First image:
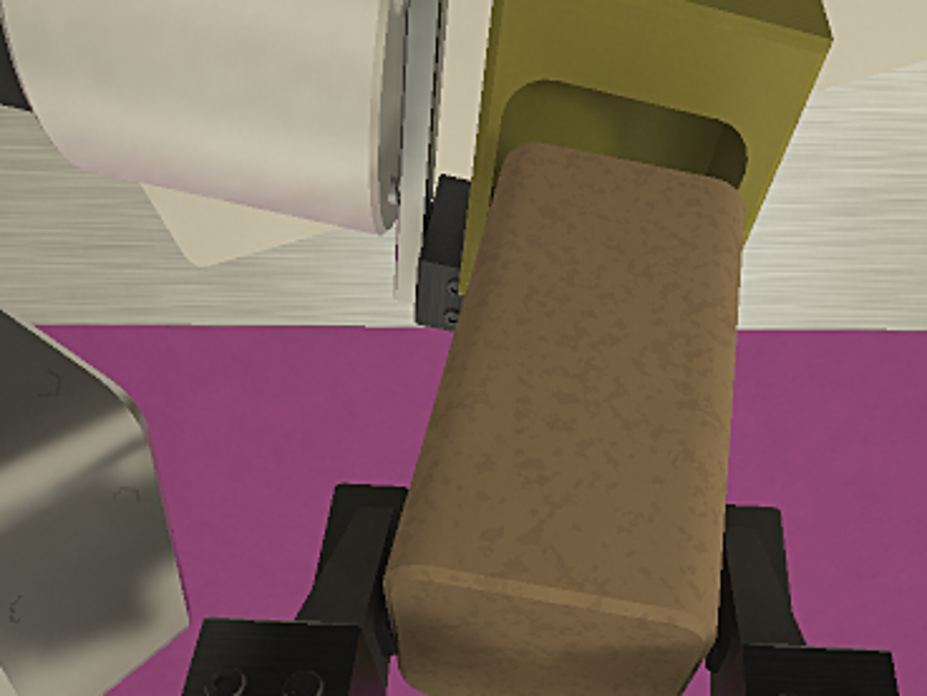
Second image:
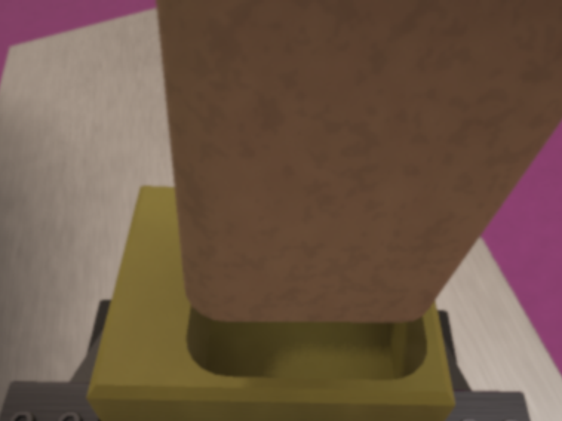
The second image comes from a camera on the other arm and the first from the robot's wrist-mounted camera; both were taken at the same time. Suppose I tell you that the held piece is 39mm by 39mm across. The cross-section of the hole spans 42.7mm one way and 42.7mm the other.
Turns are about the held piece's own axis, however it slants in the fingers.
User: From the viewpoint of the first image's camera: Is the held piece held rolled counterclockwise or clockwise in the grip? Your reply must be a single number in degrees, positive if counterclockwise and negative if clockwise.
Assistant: -4

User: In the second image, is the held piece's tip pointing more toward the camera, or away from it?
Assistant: away

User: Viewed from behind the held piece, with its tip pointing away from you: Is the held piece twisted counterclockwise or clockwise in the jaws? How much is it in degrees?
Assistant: clockwise, 4°

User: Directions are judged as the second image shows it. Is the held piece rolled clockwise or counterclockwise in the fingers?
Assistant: clockwise
